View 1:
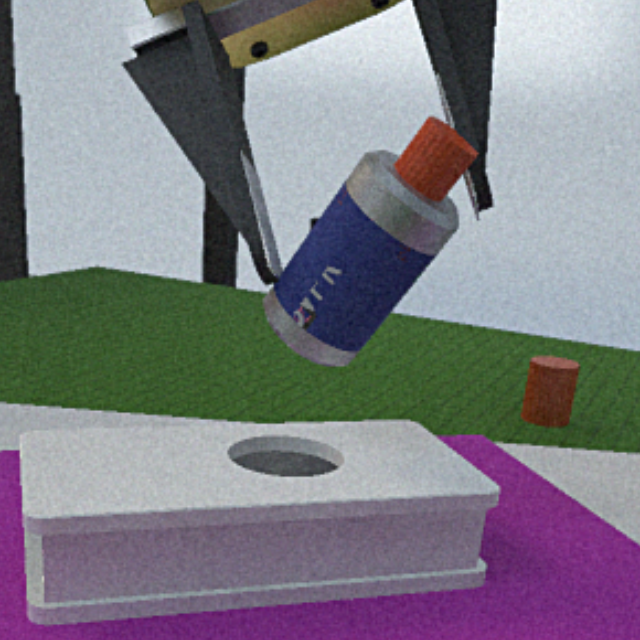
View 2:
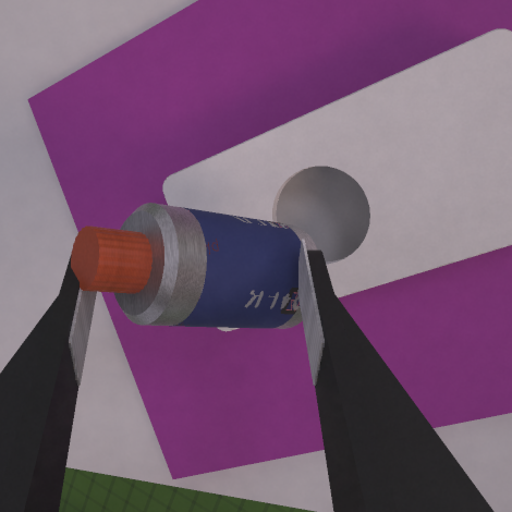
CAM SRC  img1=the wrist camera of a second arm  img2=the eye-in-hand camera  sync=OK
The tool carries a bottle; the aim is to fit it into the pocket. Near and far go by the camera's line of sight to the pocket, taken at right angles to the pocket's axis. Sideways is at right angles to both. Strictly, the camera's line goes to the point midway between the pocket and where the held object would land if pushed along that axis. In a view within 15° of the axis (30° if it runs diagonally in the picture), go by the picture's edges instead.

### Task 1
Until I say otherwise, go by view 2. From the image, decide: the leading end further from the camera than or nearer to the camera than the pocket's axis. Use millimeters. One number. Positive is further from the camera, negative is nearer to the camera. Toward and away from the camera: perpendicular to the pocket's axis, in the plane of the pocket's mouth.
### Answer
8.1

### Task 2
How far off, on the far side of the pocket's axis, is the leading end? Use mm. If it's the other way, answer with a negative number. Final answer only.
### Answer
8.1

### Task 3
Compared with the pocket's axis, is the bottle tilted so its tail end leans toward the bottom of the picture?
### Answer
No

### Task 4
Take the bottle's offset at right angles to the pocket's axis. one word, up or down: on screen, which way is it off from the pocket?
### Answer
down

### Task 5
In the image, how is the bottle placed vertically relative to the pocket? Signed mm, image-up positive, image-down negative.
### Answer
-9.9 mm

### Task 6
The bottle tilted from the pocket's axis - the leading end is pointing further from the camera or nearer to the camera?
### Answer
Nearer
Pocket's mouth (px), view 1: (286, 455)
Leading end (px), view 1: (304, 334)
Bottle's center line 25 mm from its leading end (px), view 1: (364, 253)
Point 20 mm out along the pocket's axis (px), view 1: (291, 375)
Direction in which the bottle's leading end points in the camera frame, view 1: [-0.54, 0.65, 0.53]
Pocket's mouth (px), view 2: (319, 215)
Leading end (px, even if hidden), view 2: (288, 276)
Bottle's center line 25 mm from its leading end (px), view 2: (210, 269)
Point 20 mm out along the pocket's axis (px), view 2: (302, 224)
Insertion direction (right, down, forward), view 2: [0.40, -0.16, 0.90]
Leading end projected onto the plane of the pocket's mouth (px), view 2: (314, 258)
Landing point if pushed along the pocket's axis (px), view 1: (296, 438)

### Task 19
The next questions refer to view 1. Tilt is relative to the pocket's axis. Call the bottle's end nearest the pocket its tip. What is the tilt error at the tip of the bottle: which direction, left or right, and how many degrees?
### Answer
Left, 30°

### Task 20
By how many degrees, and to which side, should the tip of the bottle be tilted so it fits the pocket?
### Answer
30° to the right
